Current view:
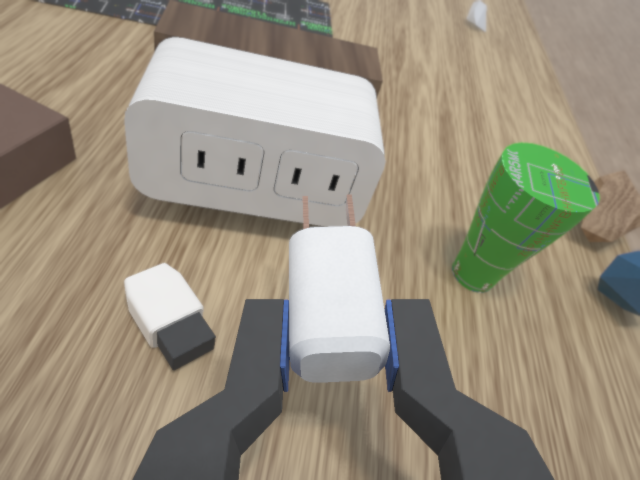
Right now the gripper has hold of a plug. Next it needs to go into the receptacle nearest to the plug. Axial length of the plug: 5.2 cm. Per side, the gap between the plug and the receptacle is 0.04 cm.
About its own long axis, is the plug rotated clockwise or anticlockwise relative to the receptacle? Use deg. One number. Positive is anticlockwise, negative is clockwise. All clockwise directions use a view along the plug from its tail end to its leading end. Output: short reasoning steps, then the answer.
Across its leading end, its midline runs from (302, 203) to (351, 201)
Matched to the receptacle, that would run from (303, 199) to (350, 205)
So it's rolled about 13° anticlockwise
Answer: 13
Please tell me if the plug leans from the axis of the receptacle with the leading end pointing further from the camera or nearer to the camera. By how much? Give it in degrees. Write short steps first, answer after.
If it were straight, the plug would be seen about 44° from end-on
It's seen about 45° from end-on
Its tail end leans 45 - 44 = 1° further from the camera, so its leading end points nearer to the camera
Answer: Nearer, 1°
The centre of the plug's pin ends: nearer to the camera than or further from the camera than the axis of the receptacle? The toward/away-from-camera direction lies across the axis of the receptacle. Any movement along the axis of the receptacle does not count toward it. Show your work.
Leading end at (326, 202), receptacle at (315, 179)
Gap along the axis ≈ 18.3 mm
Pushed straight in, it lands at (326, 162)
Its miss has a component of 17.0 px nearer to the camera
Scale that way ≈ 2.38 px/mm
Offset = 17.0 / 2.38 = 7.1 mm
Answer: Nearer
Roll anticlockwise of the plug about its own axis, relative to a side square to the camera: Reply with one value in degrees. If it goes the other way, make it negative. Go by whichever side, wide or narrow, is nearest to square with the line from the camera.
-4
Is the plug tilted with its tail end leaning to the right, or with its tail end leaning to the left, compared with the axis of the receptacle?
Right
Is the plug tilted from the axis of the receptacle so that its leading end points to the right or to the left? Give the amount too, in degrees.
Left, 3°
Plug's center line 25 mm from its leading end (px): (332, 270)
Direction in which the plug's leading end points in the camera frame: [-0.05, -0.76, 0.65]
